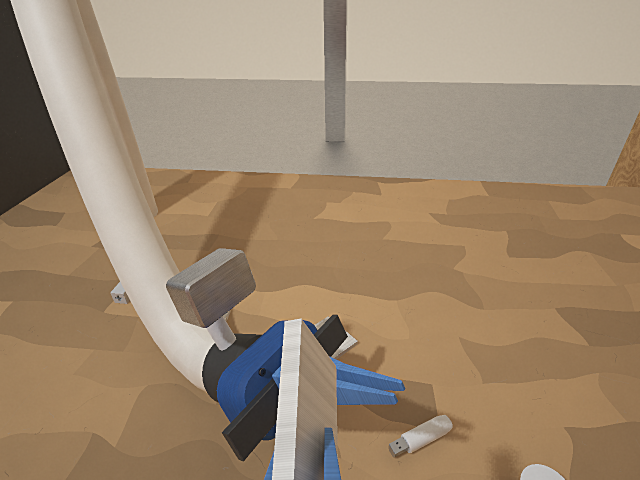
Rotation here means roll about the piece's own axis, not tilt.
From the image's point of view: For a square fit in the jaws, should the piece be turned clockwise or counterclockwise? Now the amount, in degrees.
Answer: Clockwise, 18°

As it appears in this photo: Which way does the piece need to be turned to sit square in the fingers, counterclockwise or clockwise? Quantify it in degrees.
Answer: Clockwise, 18°

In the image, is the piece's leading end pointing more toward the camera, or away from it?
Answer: Away
